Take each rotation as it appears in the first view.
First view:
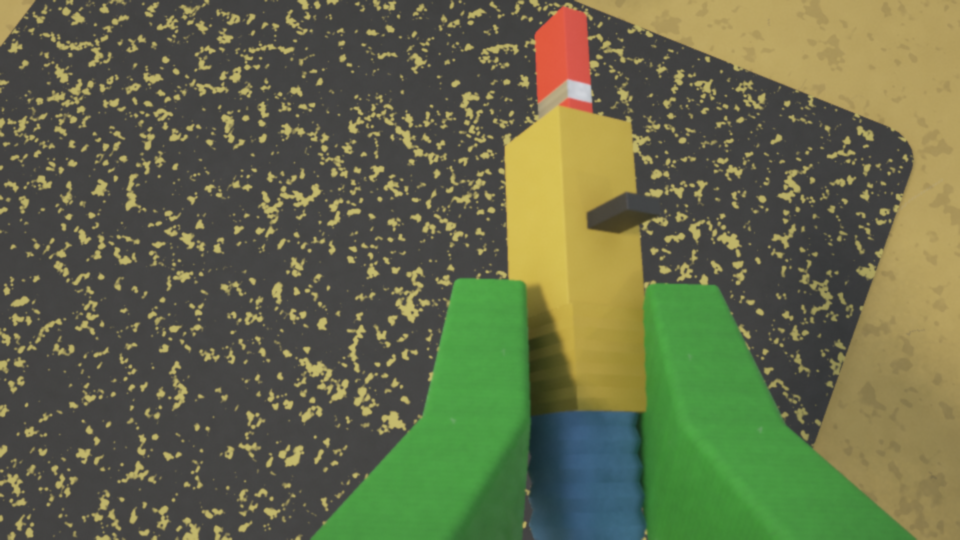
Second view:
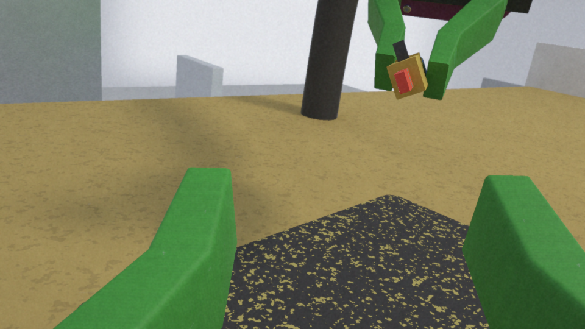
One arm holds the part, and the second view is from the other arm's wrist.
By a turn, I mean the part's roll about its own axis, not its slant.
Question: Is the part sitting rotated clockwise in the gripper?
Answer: Yes

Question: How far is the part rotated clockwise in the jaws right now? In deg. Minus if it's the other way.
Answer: 28
